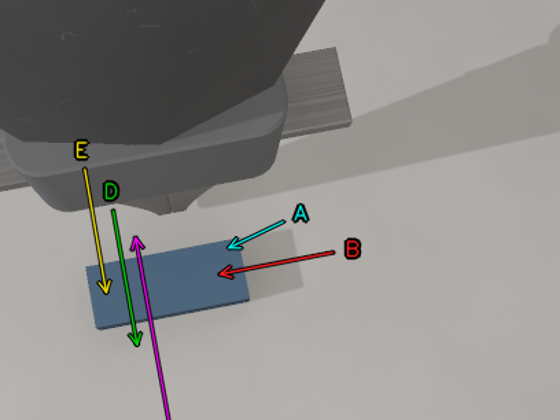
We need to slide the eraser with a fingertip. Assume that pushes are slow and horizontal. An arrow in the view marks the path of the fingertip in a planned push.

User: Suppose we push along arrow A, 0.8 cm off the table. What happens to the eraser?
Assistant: It slides along with almost no turn.
